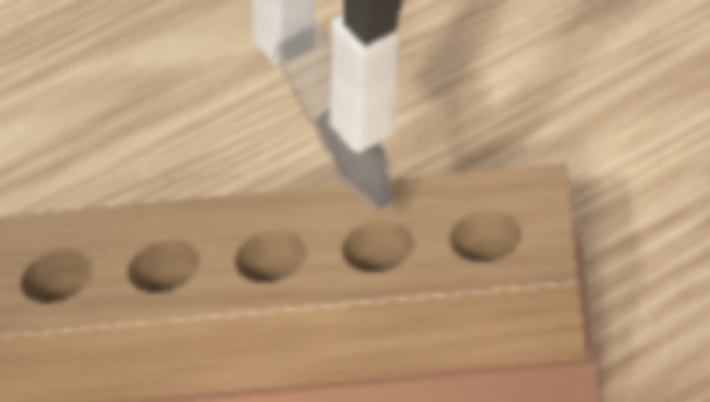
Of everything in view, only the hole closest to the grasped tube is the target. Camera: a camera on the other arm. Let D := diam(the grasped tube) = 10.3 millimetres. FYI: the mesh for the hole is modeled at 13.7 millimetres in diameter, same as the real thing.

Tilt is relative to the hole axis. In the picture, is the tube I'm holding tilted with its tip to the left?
No
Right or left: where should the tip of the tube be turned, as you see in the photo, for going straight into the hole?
left
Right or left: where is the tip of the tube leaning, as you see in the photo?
right
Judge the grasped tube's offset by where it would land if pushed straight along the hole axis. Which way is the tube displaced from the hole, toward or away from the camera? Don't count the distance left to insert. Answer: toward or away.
away
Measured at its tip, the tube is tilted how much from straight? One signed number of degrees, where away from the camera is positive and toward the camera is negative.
-18°
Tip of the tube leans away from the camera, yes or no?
No
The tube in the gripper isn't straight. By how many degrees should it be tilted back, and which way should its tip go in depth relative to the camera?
18°, tip away from the camera
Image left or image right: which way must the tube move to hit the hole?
Image left
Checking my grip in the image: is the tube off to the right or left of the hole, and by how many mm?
Right, 3 mm
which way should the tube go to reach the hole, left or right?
left
